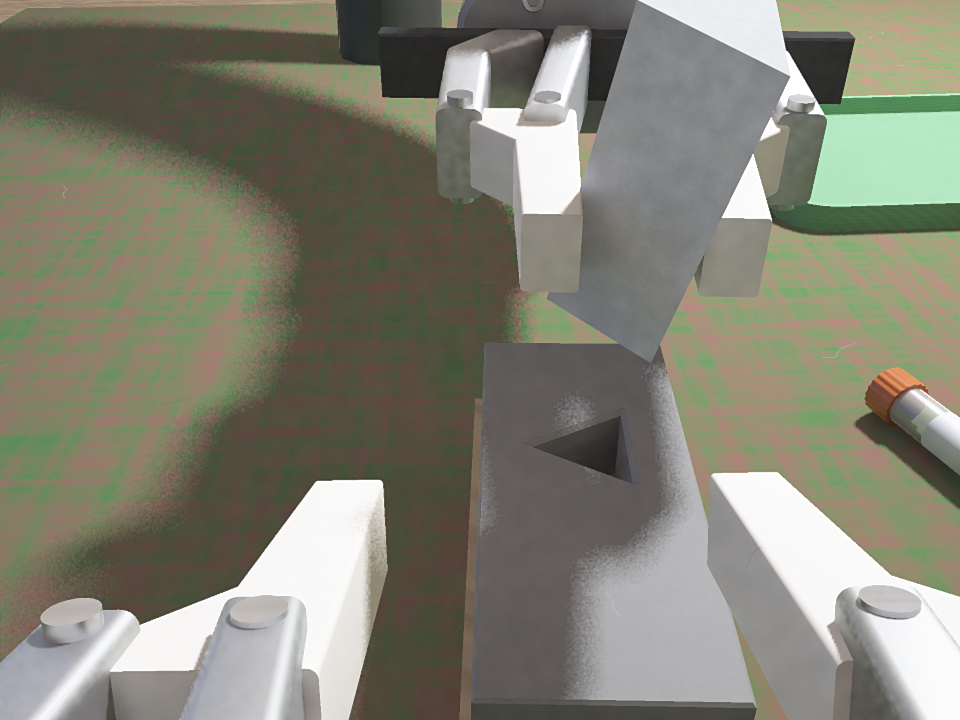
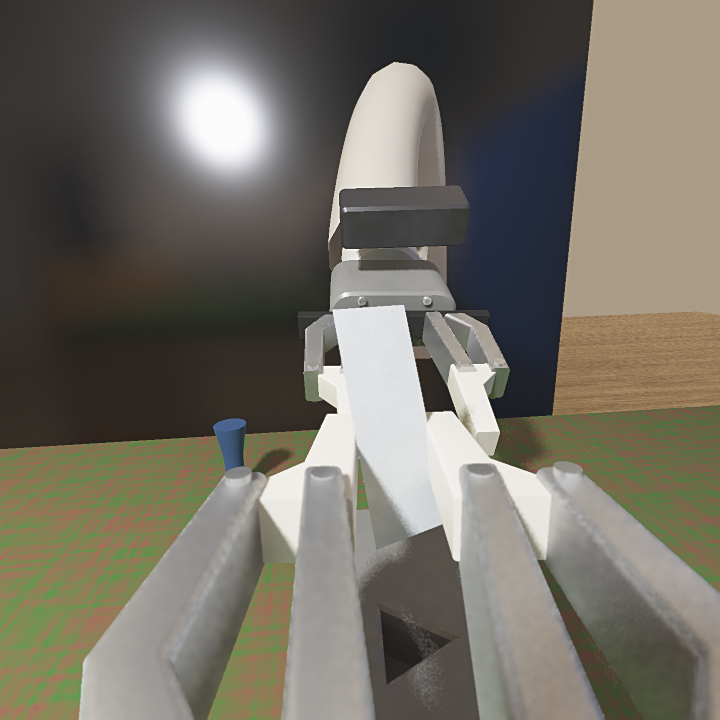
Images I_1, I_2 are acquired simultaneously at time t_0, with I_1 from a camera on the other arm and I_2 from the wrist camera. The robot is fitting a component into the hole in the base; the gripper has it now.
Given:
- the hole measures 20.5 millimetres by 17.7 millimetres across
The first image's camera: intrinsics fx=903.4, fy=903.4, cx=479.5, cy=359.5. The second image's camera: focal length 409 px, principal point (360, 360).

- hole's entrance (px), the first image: (595, 444)
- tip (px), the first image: (615, 309)
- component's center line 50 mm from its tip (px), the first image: (720, 49)
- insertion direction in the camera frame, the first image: [0.01, 0.84, 0.55]
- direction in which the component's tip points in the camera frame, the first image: [-0.14, 0.59, 0.80]
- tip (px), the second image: (400, 530)
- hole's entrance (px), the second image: (406, 639)
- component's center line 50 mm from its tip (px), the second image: (362, 330)
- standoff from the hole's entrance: 30 mm
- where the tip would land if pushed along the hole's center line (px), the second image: (400, 630)
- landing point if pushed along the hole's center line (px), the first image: (602, 453)
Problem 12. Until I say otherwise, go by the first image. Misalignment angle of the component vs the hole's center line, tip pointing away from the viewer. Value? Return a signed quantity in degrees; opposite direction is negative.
19
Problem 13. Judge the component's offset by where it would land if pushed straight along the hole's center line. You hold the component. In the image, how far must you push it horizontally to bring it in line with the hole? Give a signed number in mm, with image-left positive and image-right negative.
+2 mm
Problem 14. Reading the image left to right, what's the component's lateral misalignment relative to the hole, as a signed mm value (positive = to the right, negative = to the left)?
+2 mm
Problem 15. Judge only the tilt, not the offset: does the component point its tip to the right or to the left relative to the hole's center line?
left
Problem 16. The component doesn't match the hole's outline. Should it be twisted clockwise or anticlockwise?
anticlockwise
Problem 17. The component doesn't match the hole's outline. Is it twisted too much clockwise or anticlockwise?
clockwise
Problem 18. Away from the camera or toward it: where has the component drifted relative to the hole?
Toward it
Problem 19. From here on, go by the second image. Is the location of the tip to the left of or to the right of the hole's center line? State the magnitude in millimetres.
left, 1 mm
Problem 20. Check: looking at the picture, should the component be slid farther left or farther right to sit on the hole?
Farther right
